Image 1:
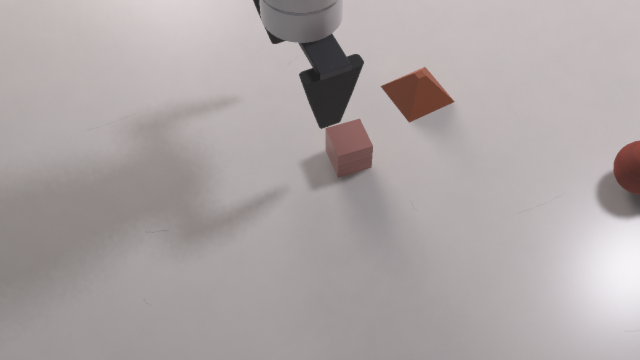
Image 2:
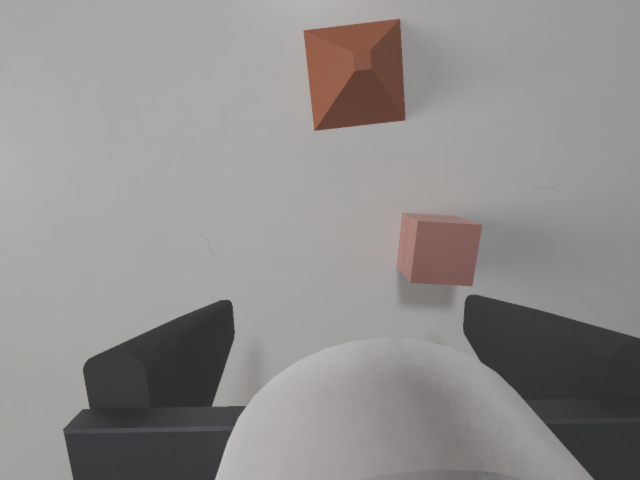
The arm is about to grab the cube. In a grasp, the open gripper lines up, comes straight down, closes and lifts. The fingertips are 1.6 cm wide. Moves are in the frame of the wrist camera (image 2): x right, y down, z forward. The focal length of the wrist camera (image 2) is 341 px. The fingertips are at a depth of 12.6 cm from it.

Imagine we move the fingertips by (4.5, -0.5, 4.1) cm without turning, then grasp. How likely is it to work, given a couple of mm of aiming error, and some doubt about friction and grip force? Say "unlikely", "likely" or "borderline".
borderline
